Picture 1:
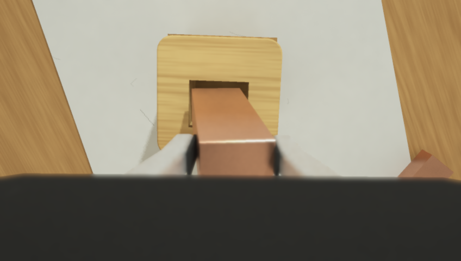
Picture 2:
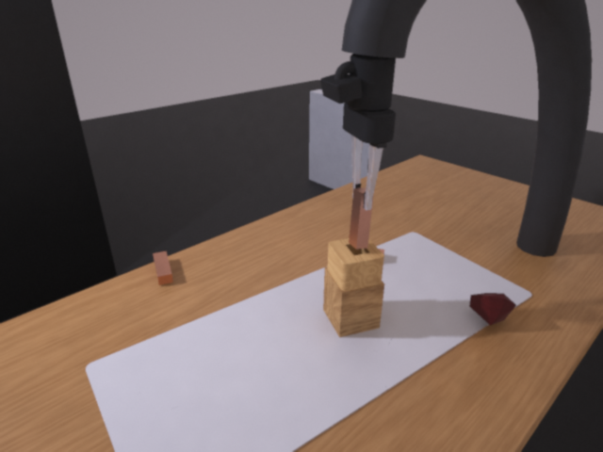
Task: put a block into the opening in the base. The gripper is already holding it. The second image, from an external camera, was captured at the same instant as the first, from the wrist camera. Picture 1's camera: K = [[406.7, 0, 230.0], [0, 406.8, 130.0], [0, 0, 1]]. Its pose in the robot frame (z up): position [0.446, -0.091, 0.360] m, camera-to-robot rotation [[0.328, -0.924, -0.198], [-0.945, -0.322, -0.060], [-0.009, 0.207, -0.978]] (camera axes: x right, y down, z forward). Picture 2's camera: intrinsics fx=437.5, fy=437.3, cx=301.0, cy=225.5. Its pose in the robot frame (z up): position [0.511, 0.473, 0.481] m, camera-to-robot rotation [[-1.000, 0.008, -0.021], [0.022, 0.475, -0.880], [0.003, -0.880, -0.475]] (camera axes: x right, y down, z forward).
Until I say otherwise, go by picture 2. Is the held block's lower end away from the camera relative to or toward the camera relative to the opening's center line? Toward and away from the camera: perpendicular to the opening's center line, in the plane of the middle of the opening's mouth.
Toward
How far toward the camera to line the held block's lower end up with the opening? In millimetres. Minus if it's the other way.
-1.3
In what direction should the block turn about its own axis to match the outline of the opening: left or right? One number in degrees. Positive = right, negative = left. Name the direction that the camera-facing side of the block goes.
-2
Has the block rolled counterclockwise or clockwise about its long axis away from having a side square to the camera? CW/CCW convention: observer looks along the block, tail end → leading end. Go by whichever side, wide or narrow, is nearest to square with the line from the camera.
Counterclockwise
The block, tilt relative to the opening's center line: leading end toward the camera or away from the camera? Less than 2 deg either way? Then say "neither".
Toward
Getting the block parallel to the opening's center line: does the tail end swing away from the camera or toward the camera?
Toward
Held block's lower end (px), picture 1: (215, 105)
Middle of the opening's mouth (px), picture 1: (218, 104)
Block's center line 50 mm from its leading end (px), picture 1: (225, 134)
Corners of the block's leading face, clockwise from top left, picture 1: (191, 88), (239, 87), (238, 122), (192, 123)
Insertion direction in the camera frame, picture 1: [0.01, -0.21, 0.98]
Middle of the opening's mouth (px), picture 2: (357, 248)
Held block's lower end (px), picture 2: (358, 245)
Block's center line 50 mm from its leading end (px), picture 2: (361, 214)
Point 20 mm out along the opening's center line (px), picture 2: (358, 237)
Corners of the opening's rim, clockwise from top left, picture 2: (345, 244), (360, 242), (370, 252), (354, 255)
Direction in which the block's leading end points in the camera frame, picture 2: [-0.05, 0.94, 0.33]
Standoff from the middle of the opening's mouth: 6.4 mm
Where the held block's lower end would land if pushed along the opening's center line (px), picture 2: (357, 249)
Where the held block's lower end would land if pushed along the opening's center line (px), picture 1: (216, 104)
